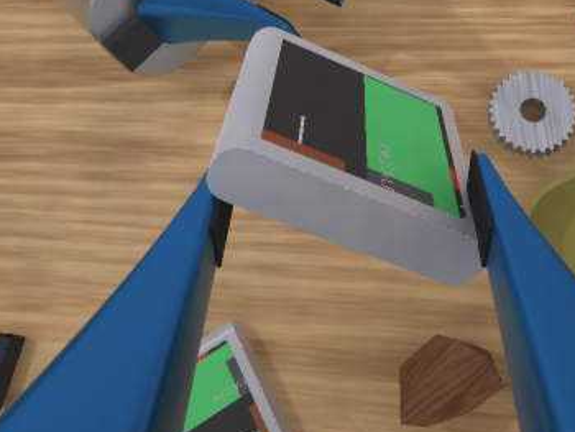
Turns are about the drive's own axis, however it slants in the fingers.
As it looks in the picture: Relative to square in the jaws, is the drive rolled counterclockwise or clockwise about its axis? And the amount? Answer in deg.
26° clockwise

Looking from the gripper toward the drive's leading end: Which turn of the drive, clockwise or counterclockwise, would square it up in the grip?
Counterclockwise
